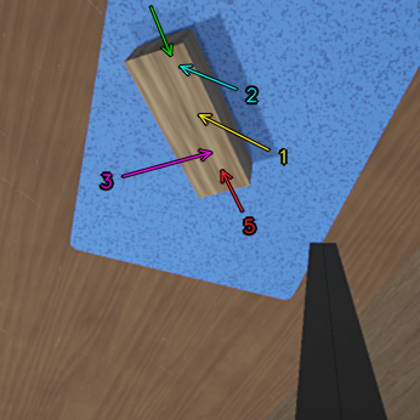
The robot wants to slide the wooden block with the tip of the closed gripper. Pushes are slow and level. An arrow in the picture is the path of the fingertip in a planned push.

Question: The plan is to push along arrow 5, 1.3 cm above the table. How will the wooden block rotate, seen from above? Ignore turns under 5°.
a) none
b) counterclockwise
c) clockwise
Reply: a
